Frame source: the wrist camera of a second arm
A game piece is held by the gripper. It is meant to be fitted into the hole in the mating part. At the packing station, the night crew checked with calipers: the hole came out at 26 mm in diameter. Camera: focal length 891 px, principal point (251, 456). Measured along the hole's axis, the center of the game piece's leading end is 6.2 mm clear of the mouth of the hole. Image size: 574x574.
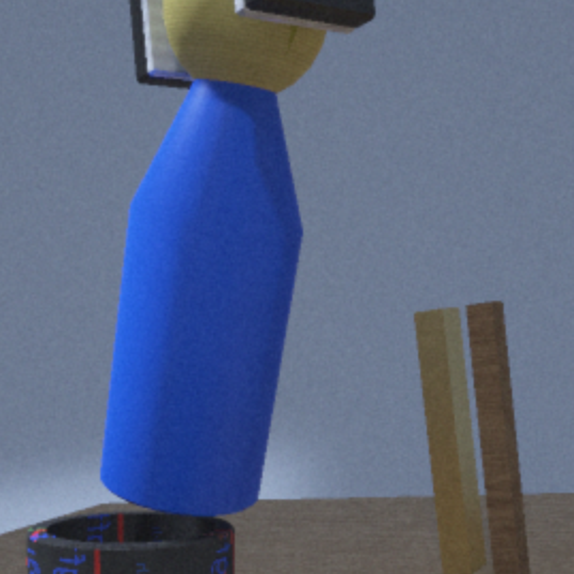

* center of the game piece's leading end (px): (179, 486)
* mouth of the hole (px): (132, 526)
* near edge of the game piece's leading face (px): (179, 514)
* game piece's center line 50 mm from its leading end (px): (228, 141)
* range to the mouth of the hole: 13.8 cm
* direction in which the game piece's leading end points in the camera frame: [-0.15, 0.94, 0.29]
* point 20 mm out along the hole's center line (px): (130, 395)
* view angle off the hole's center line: 79.9 degrees
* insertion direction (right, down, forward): [0.00, 1.00, 0.10]
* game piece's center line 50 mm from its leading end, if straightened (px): (177, 147)
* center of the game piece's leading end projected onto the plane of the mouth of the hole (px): (180, 527)
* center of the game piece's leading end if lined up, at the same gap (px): (131, 486)
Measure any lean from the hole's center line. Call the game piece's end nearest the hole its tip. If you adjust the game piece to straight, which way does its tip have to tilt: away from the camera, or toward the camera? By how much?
Toward the camera, 12.4 degrees
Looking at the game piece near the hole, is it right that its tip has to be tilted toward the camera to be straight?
Yes
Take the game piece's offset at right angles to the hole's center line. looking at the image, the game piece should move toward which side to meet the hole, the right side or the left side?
the left side
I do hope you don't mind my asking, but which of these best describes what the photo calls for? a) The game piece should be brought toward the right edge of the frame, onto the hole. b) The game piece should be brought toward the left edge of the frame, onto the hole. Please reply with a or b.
b
